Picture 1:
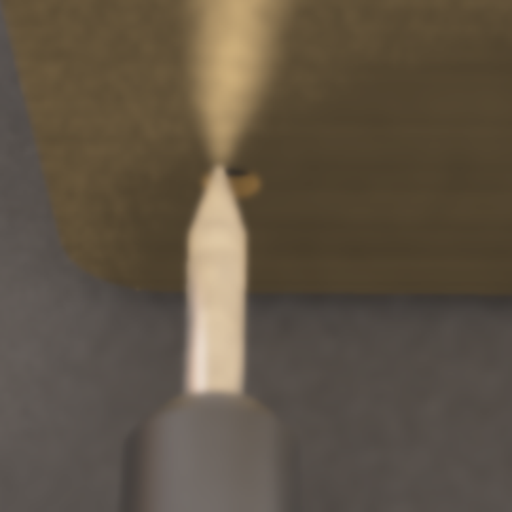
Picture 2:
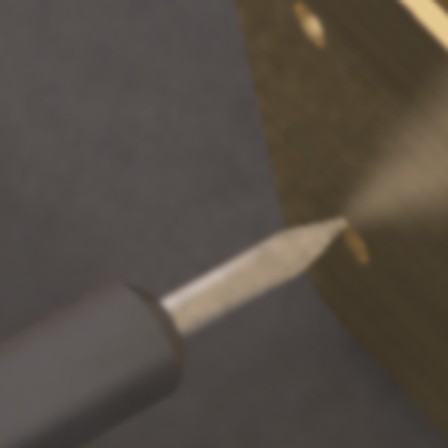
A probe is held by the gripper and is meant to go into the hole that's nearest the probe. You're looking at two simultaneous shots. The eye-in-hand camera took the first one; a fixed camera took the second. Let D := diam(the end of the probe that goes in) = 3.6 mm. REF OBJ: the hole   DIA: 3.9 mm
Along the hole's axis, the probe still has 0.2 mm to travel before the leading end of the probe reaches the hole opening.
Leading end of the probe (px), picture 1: [219, 169]

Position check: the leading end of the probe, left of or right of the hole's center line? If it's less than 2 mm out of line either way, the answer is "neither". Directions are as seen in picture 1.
neither

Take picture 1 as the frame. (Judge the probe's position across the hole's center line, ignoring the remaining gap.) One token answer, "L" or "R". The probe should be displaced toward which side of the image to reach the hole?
R
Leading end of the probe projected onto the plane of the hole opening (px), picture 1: [219, 166]
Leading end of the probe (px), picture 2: [344, 221]
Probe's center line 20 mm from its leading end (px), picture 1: [212, 446]
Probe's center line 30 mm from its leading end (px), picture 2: [40, 394]
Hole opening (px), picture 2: [354, 242]
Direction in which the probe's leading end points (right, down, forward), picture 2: [0.75, -0.50, 0.43]

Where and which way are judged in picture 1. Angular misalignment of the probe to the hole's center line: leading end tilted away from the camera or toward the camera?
Away

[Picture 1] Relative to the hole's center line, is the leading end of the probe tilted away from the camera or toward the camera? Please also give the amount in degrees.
Away, 4 deg
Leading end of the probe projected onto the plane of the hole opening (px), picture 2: [346, 220]
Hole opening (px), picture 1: [231, 183]

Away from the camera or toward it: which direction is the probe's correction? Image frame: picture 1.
Away from the camera.
